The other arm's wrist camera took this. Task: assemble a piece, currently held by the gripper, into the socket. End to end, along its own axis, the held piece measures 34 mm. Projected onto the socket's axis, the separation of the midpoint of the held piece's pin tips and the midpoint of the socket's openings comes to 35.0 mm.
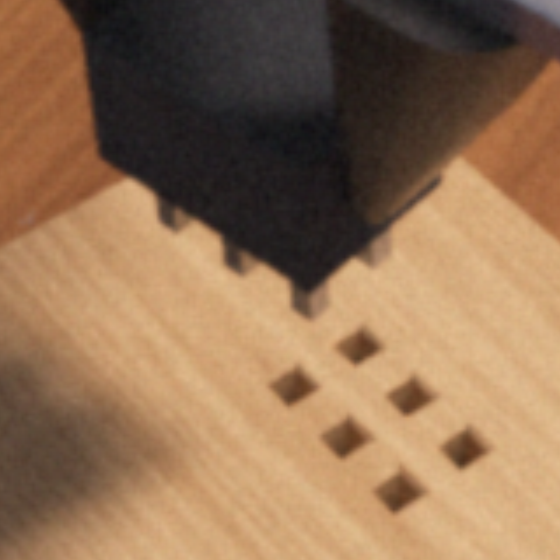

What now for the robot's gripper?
Roll the piece 10 degrees clockwise, as seen from its top. Shift the piece 13 mm to the right and 2 mm toward the viewer. Then push it straight in.
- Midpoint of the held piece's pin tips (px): (274, 238)
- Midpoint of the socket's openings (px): (376, 415)
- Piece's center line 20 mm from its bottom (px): (266, 129)
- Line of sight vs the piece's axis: 43 degrees
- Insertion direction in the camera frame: [-0.02, 0.68, 0.73]
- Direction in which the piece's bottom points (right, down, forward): [0.00, 0.69, 0.72]
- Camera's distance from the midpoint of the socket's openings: 34.3 cm
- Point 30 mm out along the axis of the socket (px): (376, 275)
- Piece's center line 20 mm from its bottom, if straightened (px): (269, 131)
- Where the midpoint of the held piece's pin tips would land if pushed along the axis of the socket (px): (281, 404)
